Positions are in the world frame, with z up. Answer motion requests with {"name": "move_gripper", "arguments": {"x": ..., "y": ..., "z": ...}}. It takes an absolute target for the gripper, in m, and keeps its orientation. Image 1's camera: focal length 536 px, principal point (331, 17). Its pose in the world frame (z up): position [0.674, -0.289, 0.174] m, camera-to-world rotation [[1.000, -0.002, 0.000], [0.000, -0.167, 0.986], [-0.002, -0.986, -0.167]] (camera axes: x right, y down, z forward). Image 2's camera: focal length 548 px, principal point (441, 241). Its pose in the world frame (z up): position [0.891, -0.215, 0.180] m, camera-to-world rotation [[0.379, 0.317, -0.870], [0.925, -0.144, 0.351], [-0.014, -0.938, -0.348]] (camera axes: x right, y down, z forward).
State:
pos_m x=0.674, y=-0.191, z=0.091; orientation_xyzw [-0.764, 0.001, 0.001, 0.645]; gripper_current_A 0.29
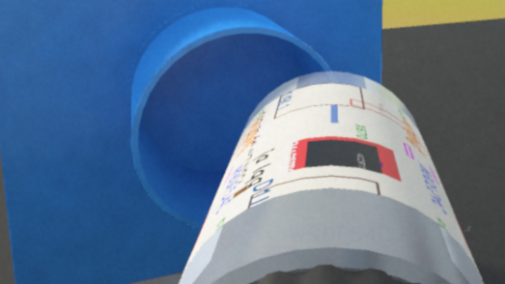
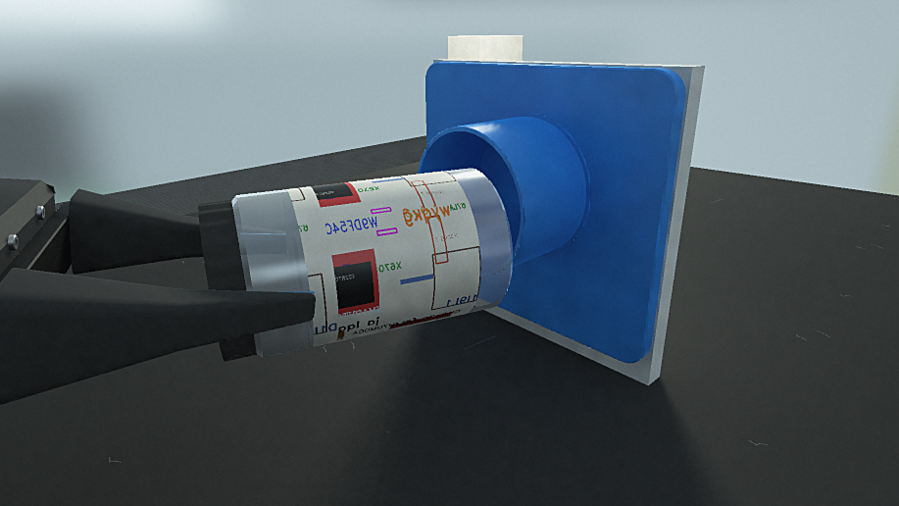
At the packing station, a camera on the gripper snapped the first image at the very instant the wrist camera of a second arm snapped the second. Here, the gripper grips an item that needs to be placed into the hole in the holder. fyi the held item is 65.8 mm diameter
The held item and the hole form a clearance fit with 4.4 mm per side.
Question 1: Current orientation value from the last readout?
[-0.764, 0.001, 0.001, 0.645]

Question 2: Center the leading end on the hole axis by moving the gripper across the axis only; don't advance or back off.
{"name": "move_gripper", "arguments": {"x": 0.648, "y": -0.200, "z": 0.098}}

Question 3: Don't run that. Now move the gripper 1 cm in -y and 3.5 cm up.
{"name": "move_gripper", "arguments": {"x": 0.674, "y": -0.201, "z": 0.126}}
